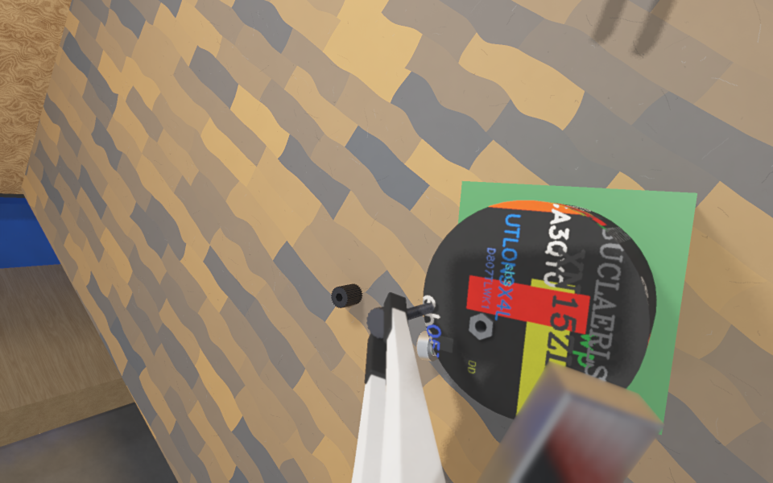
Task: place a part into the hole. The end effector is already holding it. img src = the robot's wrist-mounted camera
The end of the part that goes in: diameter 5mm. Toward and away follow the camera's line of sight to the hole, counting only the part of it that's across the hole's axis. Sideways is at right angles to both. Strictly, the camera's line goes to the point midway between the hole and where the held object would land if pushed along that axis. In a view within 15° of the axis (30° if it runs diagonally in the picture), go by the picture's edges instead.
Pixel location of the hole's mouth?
(480, 326)
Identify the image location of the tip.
(429, 307)
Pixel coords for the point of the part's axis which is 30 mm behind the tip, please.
(389, 319)
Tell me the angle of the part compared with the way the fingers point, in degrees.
40°
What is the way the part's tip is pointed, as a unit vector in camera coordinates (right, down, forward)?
[0.61, -0.04, 0.79]
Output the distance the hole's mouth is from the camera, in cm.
21.5 cm
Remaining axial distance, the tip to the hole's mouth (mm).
14.1 mm
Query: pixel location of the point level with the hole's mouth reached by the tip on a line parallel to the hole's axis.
(443, 302)
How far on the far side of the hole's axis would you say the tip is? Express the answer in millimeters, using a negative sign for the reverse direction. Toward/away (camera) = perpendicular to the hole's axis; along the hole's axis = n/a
+12.6
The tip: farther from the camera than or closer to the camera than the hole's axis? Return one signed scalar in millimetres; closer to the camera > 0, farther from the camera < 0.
-12.6
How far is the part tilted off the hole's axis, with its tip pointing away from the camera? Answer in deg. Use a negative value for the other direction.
-4
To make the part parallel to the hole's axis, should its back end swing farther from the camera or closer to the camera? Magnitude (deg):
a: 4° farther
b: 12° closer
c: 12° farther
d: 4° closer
d
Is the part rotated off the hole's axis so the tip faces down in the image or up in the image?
down
